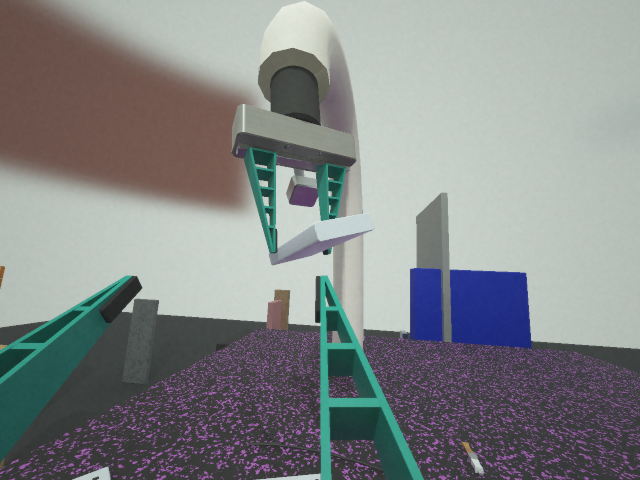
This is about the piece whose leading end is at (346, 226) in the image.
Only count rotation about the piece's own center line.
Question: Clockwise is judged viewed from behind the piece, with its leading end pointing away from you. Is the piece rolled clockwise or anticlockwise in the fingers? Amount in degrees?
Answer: 14.0° clockwise

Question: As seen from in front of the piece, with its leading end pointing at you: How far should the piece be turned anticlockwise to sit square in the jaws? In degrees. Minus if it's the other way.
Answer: -14.0

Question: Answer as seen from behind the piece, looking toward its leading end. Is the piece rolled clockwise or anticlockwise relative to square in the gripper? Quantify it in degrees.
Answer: 14.0° clockwise
